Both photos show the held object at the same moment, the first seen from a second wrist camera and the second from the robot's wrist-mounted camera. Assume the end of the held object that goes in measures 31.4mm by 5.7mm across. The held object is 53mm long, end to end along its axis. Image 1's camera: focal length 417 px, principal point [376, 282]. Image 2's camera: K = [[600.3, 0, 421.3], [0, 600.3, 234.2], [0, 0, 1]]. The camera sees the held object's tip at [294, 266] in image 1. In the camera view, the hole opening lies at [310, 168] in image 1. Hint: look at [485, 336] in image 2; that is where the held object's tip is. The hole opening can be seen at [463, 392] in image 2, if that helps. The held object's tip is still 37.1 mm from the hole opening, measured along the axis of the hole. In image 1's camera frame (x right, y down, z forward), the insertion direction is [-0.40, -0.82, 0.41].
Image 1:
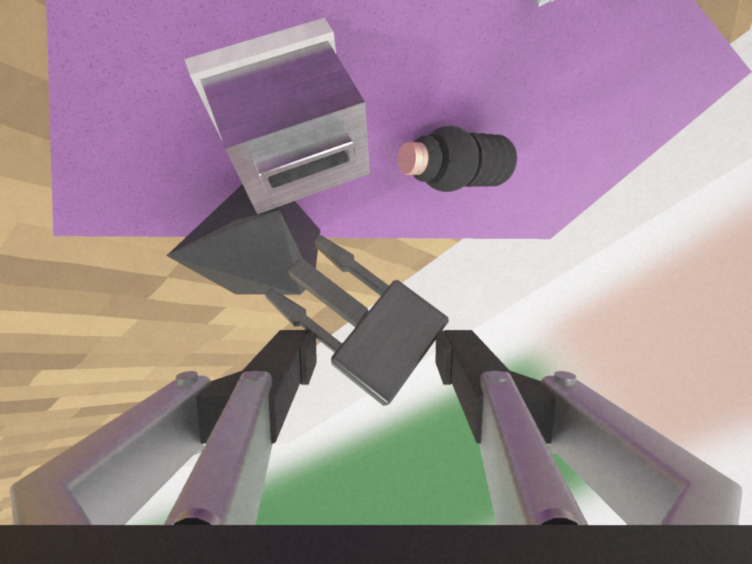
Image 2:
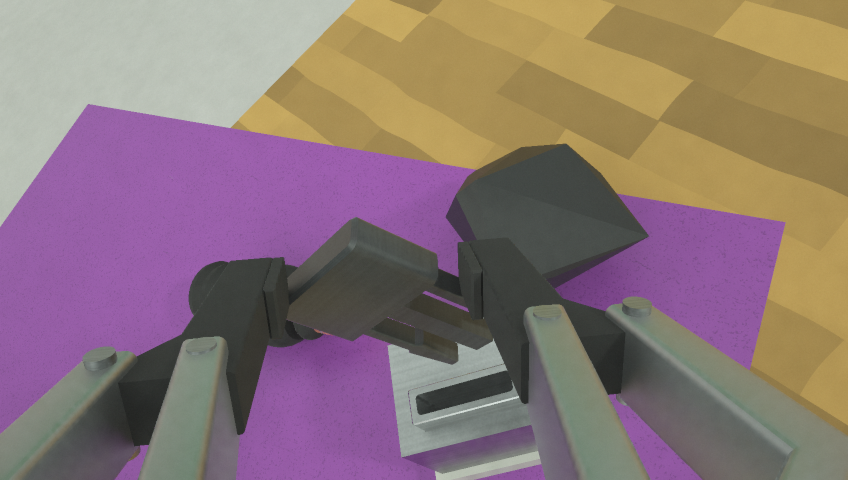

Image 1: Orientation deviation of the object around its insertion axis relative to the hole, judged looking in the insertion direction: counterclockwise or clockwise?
clockwise
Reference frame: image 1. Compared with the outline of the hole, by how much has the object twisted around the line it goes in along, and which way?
Clockwise, 3°.
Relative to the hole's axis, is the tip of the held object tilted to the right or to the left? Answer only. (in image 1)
Left
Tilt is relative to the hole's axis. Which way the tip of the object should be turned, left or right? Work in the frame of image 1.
It should be turned to the right.
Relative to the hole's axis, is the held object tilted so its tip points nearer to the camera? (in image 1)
Yes
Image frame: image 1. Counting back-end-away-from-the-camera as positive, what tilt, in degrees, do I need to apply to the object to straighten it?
-12 degrees
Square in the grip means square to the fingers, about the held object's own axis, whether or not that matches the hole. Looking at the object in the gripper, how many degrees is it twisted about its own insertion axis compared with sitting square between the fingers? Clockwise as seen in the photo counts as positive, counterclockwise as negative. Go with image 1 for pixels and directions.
10°
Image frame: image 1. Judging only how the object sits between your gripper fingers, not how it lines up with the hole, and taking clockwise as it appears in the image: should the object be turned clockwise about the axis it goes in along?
No
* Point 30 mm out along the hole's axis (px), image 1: [338, 229]
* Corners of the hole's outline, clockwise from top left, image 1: [267, 177], [348, 148], [350, 161], [271, 188]
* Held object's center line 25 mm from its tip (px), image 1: [352, 310]
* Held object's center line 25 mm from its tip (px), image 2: [409, 306]
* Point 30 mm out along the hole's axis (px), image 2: [429, 366]
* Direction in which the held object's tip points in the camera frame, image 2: [0.79, 0.37, 0.49]
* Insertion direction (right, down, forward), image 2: [0.37, 0.46, 0.81]
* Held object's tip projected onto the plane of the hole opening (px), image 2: [519, 374]
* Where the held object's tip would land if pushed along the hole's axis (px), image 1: [263, 187]
